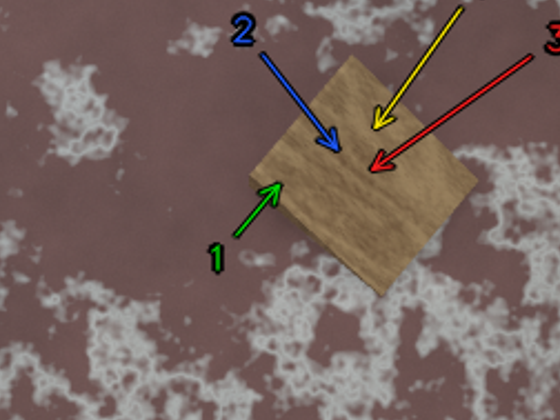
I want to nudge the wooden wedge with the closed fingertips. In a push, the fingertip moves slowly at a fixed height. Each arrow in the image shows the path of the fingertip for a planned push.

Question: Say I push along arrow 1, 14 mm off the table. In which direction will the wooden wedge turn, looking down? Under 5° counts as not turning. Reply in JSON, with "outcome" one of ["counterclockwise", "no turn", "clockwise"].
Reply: {"outcome": "clockwise"}
